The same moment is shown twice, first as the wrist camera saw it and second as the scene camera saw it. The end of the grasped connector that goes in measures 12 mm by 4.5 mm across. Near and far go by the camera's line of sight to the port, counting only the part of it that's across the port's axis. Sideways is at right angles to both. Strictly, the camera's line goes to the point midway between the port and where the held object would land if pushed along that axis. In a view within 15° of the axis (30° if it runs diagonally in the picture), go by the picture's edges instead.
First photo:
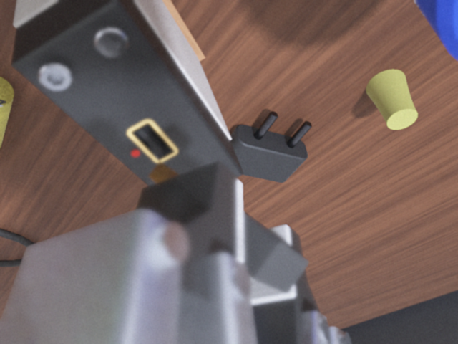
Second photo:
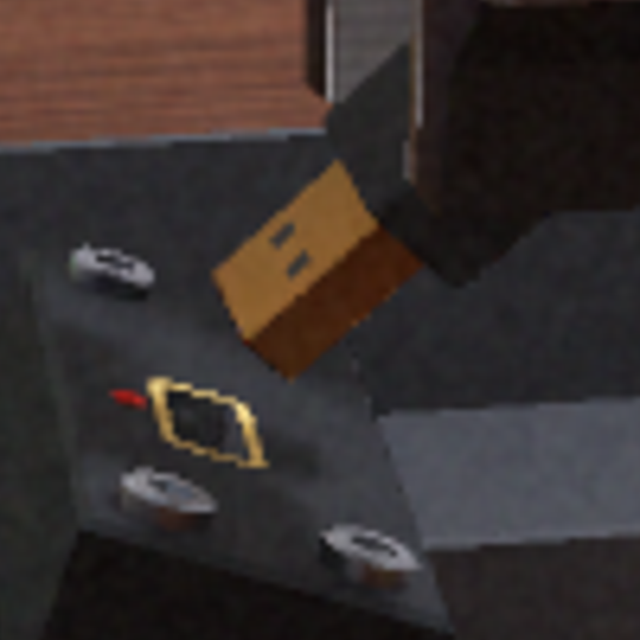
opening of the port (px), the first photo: (153, 142)
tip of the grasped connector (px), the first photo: (168, 178)
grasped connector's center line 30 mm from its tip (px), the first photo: (254, 246)
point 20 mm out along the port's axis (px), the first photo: (167, 205)
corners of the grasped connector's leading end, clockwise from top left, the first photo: (159, 160), (188, 180), (177, 194), (147, 176)
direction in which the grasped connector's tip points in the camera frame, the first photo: [-0.65, -0.43, 0.62]
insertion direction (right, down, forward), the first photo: [-0.27, -0.72, 0.63]
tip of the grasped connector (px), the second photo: (249, 328)
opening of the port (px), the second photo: (206, 423)
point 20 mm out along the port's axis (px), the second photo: (304, 153)
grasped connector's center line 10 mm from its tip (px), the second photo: (364, 227)
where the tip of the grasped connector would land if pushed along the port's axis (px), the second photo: (207, 444)
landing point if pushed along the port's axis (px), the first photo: (162, 153)
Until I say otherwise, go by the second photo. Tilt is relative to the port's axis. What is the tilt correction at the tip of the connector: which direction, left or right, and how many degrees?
Right, 27.4°
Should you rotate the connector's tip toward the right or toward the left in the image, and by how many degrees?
Toward the right, 27.4°
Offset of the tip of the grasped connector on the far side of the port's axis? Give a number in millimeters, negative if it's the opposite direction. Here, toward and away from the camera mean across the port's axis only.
-4.8
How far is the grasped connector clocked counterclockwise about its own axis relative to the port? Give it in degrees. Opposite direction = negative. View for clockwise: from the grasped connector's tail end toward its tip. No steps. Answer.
7.7
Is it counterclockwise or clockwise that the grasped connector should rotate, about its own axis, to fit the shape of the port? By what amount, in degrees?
clockwise, 7.7°
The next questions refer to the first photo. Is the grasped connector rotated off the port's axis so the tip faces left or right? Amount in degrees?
left, 25.6°
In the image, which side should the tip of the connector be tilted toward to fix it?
Right
